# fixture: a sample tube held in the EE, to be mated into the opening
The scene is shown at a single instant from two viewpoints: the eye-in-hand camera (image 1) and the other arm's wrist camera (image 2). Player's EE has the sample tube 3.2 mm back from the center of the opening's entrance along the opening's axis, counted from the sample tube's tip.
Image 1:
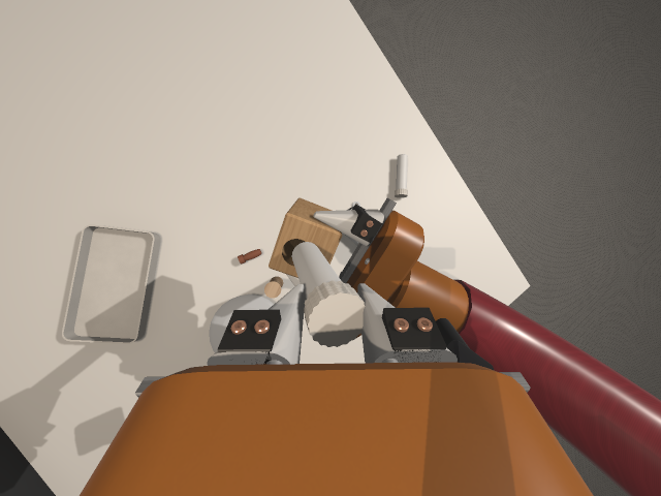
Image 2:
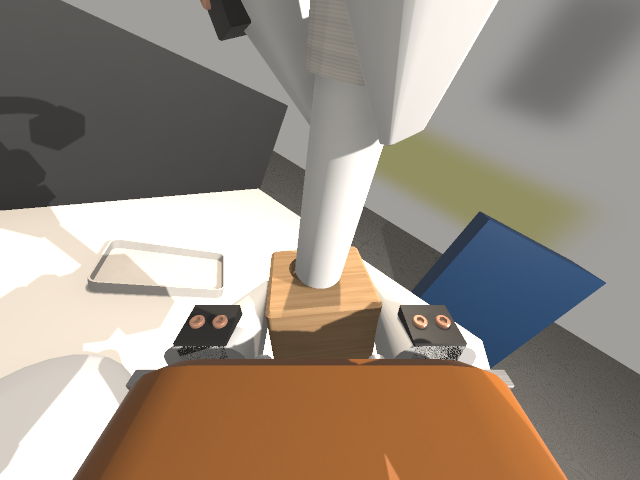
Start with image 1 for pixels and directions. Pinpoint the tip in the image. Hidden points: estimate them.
[306, 255]
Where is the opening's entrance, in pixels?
[296, 252]
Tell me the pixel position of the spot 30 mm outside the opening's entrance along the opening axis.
[291, 269]
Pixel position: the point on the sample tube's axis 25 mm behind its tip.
[312, 267]
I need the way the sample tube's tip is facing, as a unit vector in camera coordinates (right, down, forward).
[-0.26, -0.30, 0.92]
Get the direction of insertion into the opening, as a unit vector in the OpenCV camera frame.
[-0.02, -0.34, 0.94]
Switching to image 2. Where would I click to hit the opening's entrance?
[312, 266]
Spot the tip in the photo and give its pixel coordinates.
[318, 270]
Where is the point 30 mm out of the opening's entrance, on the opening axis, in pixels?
[310, 211]
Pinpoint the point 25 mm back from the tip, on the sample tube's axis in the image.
[326, 229]
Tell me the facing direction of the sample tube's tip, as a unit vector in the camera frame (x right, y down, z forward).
[-0.14, 0.72, 0.68]
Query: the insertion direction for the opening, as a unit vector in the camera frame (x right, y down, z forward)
[0.00, 0.85, 0.52]
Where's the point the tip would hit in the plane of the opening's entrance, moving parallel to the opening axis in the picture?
[318, 275]
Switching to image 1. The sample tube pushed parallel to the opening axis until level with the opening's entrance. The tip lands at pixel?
[306, 253]
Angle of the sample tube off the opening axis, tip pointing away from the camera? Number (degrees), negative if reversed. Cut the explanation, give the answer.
6
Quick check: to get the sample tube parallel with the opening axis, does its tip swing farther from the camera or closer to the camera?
Closer
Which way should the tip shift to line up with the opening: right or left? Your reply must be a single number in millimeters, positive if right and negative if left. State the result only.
-7.2
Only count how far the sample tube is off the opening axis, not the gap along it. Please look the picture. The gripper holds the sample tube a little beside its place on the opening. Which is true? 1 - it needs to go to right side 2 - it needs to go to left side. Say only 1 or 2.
2
